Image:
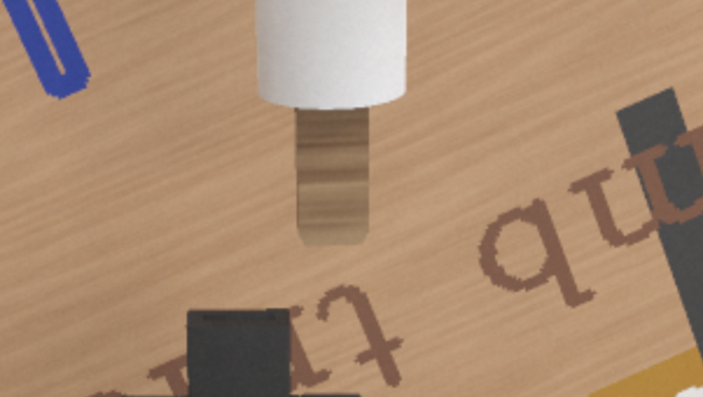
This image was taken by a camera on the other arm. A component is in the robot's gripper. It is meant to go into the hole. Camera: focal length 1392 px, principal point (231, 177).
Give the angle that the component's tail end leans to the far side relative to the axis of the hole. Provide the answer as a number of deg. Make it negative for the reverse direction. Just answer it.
-4
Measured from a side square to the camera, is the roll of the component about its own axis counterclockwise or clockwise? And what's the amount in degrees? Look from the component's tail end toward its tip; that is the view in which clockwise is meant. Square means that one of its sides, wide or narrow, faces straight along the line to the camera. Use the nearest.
counterclockwise, 6°
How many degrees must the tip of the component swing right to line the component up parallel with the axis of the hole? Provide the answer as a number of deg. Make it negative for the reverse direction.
-1
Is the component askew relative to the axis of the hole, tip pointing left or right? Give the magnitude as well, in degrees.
right, 1°
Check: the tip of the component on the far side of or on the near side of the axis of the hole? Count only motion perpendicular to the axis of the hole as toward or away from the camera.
near side
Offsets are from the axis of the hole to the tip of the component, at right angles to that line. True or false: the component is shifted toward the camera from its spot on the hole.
True
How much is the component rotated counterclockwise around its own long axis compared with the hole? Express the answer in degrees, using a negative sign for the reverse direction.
2
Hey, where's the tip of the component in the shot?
(333, 243)
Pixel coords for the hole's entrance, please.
(238, 317)
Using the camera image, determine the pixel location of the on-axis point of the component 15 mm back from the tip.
(331, 111)
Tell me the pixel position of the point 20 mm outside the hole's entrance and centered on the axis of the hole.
(236, 149)
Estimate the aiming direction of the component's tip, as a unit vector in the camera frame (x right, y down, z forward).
[0.03, 0.94, 0.33]
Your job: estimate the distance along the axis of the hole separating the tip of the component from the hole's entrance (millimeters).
11.1 mm
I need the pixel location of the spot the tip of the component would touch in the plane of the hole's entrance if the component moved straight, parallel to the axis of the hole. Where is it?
(332, 339)
